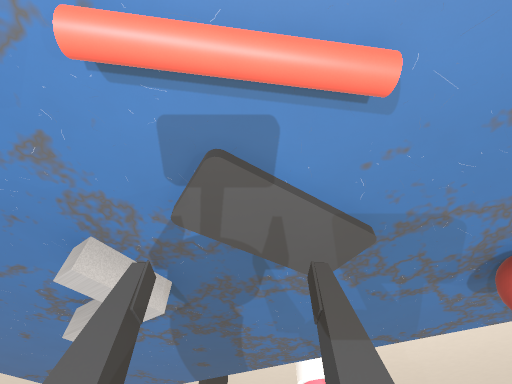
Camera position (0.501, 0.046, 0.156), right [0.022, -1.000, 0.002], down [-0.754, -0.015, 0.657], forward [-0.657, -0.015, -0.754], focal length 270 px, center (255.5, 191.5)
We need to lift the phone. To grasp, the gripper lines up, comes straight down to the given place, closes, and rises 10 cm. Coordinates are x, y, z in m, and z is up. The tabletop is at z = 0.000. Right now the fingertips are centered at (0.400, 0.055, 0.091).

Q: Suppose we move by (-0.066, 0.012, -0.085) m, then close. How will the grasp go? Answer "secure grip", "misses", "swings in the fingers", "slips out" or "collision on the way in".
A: collision on the way in

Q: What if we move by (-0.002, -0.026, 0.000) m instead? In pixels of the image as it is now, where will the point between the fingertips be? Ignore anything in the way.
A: (292, 272)

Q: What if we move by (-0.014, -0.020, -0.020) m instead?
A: (272, 252)

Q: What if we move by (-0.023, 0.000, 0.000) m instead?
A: (232, 295)

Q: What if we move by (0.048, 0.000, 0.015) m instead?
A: (220, 217)

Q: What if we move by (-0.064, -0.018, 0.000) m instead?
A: (265, 331)

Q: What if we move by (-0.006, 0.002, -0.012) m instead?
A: (230, 255)

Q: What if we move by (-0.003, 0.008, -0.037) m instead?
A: (221, 211)
